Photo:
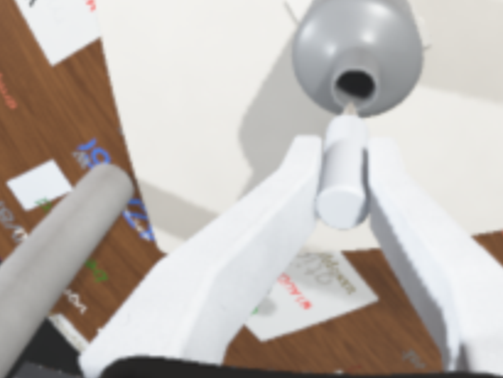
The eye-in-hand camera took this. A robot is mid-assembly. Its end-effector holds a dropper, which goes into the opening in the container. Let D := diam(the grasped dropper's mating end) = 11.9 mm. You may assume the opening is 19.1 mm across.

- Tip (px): (350, 104)
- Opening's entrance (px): (355, 89)
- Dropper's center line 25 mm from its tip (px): (348, 128)
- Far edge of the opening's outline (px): (353, 108)
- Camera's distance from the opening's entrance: 26.2 cm
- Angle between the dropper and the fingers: 2 degrees
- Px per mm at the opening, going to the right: 2.2
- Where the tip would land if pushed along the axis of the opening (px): (351, 95)
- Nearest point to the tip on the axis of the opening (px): (354, 98)
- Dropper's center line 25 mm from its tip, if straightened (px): (348, 128)
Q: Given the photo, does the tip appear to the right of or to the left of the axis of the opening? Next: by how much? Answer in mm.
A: 1.5 mm left
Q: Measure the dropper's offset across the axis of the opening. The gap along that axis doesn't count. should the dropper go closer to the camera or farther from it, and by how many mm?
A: closer to the camera, 3.3 mm
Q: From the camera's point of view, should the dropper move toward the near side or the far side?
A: Toward the near side.
